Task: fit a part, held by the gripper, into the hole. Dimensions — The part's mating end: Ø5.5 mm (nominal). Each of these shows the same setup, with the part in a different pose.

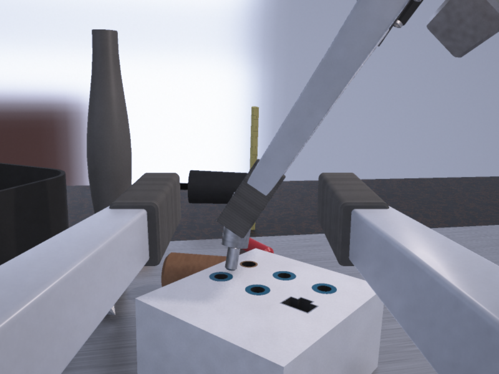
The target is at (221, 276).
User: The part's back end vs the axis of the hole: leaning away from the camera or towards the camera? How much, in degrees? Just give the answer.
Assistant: Away, 10 deg

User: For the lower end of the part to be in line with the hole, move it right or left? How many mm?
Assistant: Left, 4.2 mm
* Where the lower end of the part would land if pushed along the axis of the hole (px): (230, 272)
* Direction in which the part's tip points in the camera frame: [-0.16, 0.99, 0.05]

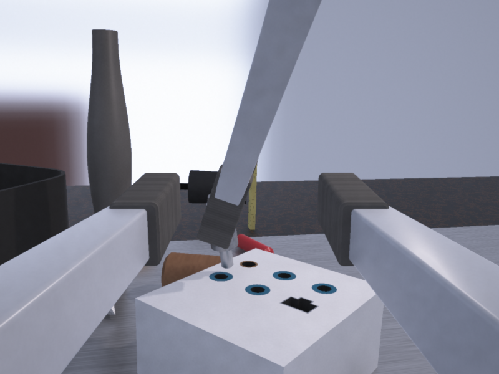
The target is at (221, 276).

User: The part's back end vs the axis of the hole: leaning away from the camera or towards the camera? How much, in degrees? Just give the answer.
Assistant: Towards, 9 deg

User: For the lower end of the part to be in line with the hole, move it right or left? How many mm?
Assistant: Left, 2.8 mm
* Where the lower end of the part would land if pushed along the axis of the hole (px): (227, 272)
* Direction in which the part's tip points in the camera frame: [0.11, 0.92, 0.37]

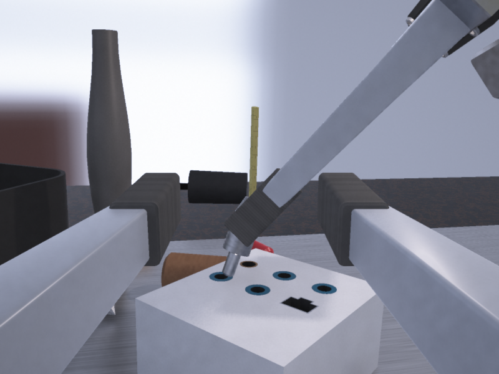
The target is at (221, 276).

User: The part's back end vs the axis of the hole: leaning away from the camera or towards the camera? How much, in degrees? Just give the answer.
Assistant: Away, 8 deg

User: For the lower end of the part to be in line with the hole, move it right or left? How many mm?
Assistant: Left, 2.7 mm
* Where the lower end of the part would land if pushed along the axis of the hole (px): (227, 280)
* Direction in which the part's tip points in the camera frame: [-0.33, 0.94, 0.07]

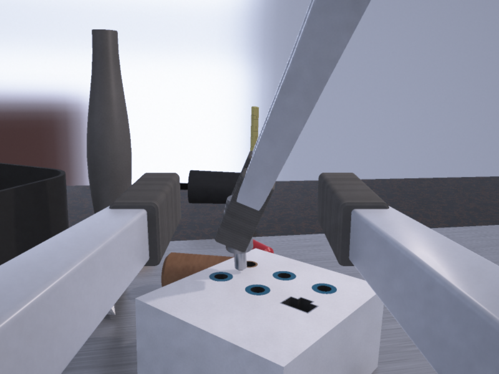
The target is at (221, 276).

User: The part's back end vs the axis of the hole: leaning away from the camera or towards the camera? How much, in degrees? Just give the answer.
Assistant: Towards, 10 deg

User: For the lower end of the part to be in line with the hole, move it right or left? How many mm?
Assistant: Left, 8.8 mm
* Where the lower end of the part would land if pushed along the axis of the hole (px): (240, 271)
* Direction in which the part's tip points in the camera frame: [0.05, 0.92, 0.39]

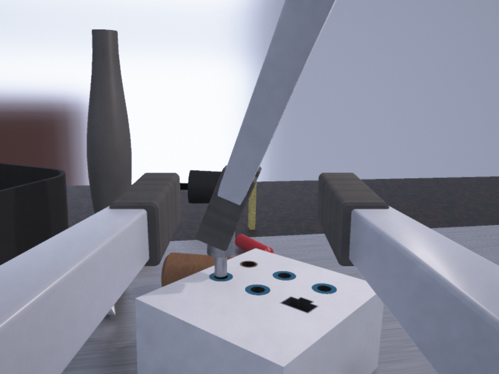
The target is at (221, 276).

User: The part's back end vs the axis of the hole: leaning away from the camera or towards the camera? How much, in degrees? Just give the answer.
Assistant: 0 deg

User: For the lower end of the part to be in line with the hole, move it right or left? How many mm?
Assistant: Right, 0.2 mm
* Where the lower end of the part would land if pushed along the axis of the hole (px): (220, 276)
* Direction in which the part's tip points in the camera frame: [-0.02, 0.97, 0.23]

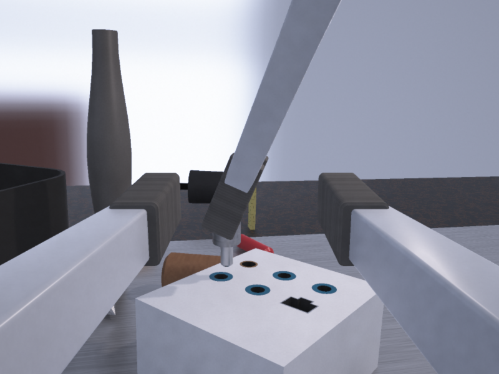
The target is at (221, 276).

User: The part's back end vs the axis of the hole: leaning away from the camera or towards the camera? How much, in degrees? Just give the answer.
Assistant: Towards, 5 deg

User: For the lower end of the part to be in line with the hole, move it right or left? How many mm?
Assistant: Left, 2.4 mm
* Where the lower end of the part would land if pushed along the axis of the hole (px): (226, 277)
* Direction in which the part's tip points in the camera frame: [-0.01, 0.95, 0.30]

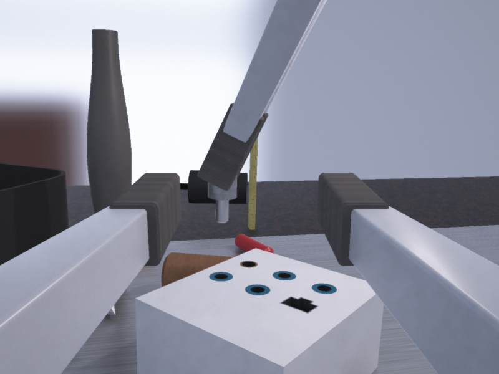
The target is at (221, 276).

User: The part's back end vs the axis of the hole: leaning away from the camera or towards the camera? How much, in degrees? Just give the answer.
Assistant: 0 deg

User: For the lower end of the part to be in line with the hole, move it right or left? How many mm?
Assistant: 0.0 mm
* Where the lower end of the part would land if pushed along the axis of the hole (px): (221, 276)
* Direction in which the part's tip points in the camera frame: [-0.03, 0.97, 0.23]

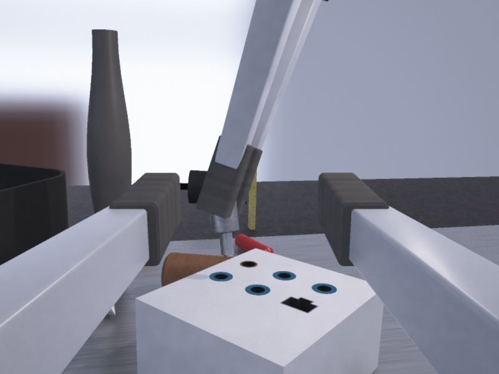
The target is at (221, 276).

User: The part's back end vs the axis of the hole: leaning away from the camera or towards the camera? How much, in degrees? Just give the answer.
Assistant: Away, 14 deg

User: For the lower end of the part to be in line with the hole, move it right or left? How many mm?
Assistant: Left, 2.8 mm
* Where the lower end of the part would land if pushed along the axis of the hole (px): (227, 277)
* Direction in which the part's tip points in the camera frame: [0.09, 1.00, -0.01]
